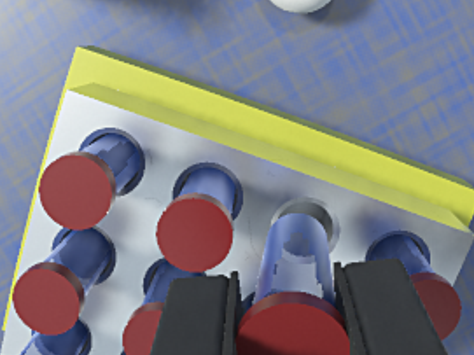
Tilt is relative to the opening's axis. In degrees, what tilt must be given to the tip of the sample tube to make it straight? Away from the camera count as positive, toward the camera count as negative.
-3°
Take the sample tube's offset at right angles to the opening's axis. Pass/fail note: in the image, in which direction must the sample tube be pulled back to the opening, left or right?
Right
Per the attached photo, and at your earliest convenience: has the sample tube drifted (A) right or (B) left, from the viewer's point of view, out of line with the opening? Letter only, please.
B
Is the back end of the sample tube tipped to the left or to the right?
left
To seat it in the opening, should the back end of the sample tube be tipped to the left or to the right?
right
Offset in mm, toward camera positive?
6 mm
